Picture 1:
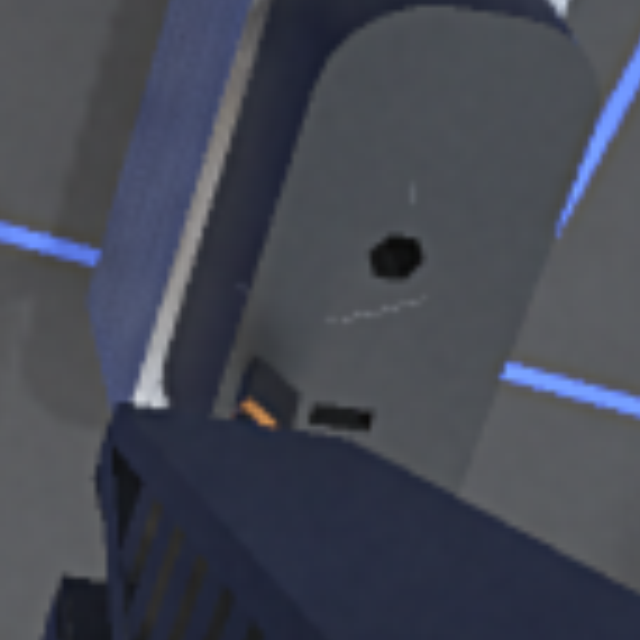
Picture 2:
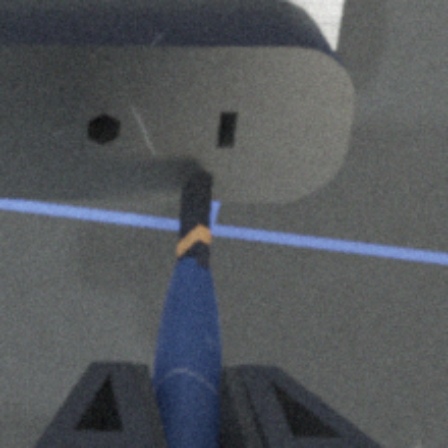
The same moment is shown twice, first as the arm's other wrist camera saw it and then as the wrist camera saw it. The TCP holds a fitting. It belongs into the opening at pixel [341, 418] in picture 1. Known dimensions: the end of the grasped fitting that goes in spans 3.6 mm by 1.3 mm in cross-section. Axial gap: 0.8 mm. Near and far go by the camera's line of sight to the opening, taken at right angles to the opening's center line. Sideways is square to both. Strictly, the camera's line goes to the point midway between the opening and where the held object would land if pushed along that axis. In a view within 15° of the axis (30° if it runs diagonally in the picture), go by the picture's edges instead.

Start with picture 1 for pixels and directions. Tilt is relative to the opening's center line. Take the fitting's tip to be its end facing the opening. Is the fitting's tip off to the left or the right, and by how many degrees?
The right, 11°
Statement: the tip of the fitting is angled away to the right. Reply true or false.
true
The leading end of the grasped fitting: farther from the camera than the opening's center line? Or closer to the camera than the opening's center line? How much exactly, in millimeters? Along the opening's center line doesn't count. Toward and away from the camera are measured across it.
closer, 5.0 mm
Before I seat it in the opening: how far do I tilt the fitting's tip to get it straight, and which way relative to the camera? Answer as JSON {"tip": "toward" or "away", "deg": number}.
{"tip": "toward", "deg": 18}
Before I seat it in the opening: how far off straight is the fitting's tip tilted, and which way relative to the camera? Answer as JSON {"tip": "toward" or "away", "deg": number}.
{"tip": "away", "deg": 18}
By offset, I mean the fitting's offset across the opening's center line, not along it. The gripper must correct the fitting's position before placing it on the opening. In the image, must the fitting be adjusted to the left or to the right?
To the right
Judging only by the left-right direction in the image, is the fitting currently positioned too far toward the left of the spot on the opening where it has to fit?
Yes
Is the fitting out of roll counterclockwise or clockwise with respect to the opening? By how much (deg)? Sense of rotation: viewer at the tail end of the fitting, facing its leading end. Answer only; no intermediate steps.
clockwise, 28 degrees
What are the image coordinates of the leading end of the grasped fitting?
(272, 380)
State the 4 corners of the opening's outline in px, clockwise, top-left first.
(315, 404), (373, 413), (366, 432), (308, 424)
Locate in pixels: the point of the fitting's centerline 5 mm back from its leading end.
(265, 409)
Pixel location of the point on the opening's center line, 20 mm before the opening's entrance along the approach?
(416, 627)
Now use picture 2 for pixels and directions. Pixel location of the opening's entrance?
(227, 130)
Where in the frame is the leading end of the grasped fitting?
(196, 180)
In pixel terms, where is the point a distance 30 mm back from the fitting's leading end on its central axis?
(184, 434)
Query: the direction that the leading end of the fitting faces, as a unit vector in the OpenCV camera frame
[0.19, -0.71, 0.68]
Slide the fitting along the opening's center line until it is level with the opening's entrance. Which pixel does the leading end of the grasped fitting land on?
(195, 177)
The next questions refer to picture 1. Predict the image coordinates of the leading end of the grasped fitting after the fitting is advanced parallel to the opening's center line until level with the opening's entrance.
(270, 373)
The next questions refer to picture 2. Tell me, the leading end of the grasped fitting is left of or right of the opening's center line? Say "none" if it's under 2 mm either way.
left
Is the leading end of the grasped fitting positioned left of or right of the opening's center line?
left
